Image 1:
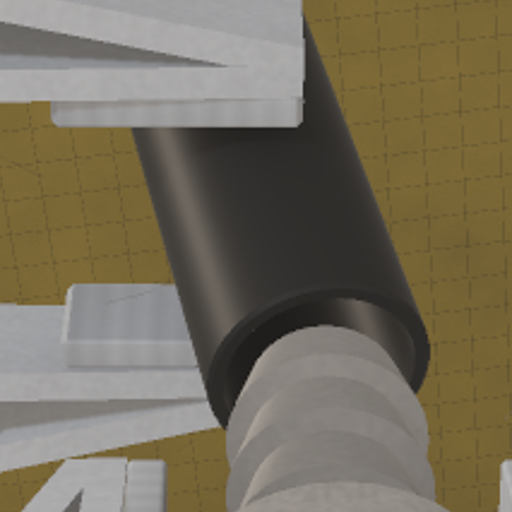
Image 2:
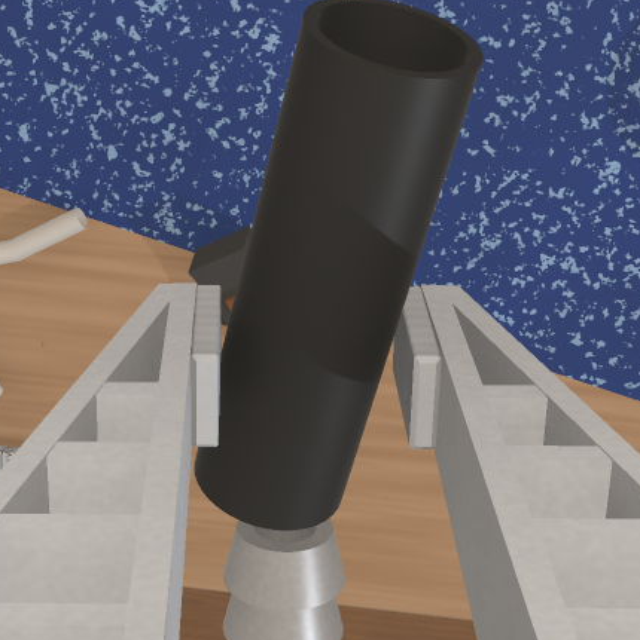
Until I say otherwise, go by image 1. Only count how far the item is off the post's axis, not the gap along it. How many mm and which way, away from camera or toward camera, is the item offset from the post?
2 mm away from the camera.

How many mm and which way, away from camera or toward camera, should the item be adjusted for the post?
2 mm toward the camera.

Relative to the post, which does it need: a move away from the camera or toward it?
toward

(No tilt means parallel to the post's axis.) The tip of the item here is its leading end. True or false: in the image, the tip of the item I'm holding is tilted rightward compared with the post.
True

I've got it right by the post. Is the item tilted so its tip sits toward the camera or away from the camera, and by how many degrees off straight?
Tip away from the camera, 12.3°

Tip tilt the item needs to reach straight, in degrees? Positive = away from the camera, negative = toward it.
-12.3°
